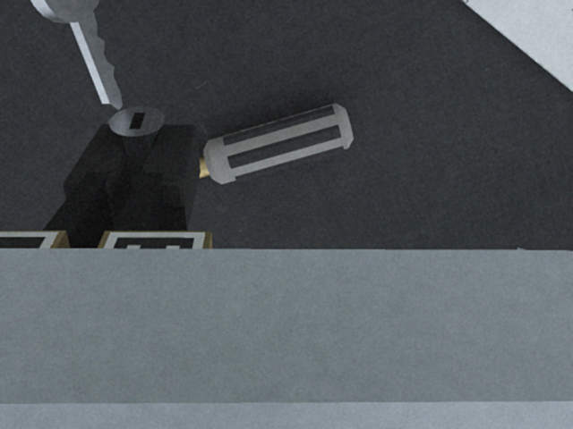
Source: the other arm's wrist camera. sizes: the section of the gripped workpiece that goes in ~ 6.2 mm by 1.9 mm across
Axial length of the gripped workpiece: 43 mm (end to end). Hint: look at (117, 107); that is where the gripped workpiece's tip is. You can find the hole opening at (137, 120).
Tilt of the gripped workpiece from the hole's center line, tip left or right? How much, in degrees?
Right, 8 degrees
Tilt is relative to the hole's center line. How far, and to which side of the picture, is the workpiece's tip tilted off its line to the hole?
8° to the right
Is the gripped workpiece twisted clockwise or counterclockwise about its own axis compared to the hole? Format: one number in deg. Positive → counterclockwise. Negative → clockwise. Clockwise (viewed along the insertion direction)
-16
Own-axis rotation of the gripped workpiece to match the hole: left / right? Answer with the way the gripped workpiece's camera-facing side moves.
Right
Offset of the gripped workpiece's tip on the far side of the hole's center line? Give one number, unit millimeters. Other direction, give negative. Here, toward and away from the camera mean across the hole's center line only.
6
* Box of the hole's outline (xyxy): [128, 112, 145, 129]
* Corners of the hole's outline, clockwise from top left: (134, 112), (145, 112), (140, 129), (128, 129)
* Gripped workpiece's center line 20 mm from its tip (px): (84, 23)
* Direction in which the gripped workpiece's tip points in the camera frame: [0.12, 0.73, 0.68]
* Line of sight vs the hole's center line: 58 degrees
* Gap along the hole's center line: 1 mm
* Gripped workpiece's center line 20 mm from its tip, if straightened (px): (98, 22)
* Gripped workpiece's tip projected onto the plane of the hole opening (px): (117, 109)
